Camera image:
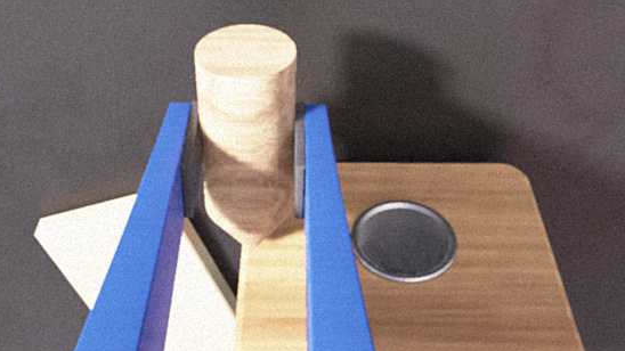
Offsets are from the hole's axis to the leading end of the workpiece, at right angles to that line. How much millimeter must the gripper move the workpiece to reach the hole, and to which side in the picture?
34.9 mm to the right

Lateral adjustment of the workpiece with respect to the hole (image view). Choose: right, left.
Right

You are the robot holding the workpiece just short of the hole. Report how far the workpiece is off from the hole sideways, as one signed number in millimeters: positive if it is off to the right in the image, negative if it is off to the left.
-34.9 mm

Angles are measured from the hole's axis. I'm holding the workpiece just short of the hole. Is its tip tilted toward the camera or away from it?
Toward the camera.

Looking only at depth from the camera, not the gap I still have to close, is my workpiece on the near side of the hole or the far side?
It's on the near side.

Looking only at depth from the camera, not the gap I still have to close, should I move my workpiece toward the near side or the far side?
Toward the far side.

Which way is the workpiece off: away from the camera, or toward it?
toward
